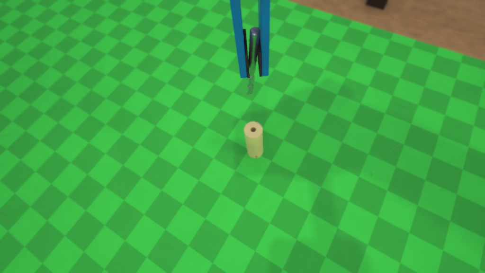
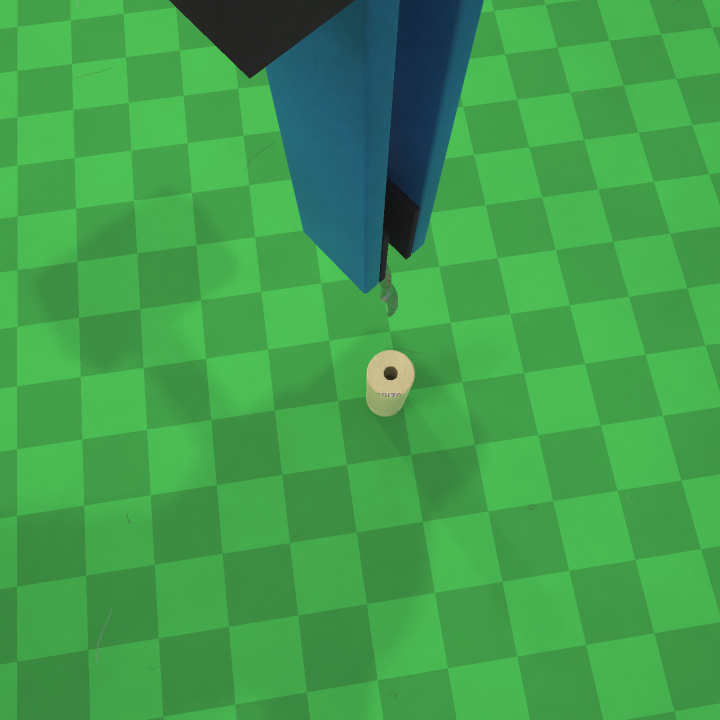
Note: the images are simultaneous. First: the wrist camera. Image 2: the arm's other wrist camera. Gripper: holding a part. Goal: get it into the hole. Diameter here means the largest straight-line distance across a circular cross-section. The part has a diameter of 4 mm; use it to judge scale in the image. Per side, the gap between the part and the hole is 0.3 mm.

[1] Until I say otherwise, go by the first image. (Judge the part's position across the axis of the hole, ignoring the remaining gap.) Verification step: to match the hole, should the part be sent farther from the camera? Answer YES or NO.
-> YES
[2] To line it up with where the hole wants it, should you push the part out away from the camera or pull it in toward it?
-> Push out
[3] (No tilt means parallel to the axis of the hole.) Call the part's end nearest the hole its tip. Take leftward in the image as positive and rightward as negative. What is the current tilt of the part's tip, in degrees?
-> 5°
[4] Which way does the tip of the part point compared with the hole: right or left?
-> Left
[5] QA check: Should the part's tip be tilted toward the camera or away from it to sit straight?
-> The tip should be tilted 10° toward the camera.
